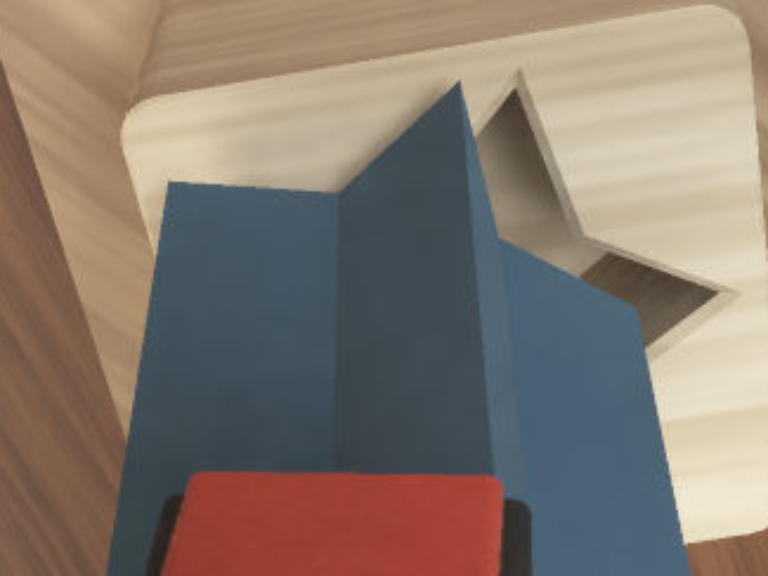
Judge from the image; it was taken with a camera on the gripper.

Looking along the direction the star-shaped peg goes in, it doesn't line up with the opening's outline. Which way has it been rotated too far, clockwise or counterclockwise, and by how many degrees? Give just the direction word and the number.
clockwise 8.5

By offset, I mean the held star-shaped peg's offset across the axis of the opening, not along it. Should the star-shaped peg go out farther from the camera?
Yes

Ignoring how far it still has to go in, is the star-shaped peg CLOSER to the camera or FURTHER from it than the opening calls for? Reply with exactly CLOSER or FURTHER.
CLOSER

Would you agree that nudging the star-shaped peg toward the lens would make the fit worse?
Yes

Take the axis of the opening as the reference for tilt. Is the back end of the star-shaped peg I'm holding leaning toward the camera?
No.

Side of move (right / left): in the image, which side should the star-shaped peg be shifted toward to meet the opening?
Right

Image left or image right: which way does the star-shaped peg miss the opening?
Image left

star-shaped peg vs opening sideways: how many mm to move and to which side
8 mm, right
